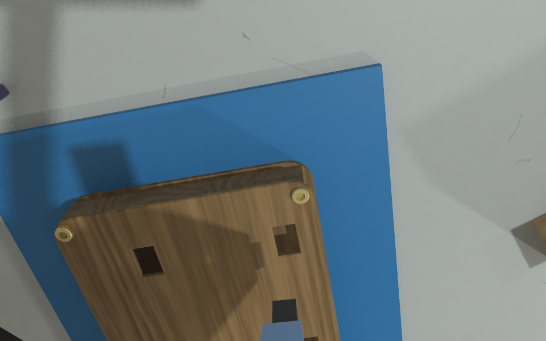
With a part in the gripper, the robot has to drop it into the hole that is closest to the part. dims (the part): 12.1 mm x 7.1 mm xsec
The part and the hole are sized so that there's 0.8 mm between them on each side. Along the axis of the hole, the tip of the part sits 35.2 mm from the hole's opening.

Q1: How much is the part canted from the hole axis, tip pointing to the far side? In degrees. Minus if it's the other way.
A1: 1
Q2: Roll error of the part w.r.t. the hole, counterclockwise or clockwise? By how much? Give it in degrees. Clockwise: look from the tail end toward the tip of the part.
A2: clockwise, 3 deg
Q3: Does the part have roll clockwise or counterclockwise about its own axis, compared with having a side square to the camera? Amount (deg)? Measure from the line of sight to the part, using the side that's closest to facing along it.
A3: counterclockwise, 5 deg
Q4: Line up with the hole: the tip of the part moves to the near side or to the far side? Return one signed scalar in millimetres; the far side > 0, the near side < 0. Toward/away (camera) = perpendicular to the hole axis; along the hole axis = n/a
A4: -2.0
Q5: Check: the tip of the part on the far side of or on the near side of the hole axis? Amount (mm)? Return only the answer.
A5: far side, 2.0 mm
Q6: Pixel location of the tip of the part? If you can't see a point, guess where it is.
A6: [286, 314]
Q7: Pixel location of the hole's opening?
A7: [286, 240]
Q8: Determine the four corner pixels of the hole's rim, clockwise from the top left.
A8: [271, 227], [294, 224], [300, 253], [278, 256]
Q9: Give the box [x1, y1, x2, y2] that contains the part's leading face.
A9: [272, 298, 299, 329]
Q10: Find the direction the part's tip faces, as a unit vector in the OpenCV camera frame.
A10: [0.00, -0.45, 0.89]
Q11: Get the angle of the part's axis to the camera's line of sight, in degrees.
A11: 45 deg
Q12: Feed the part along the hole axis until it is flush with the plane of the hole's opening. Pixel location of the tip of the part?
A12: [283, 245]
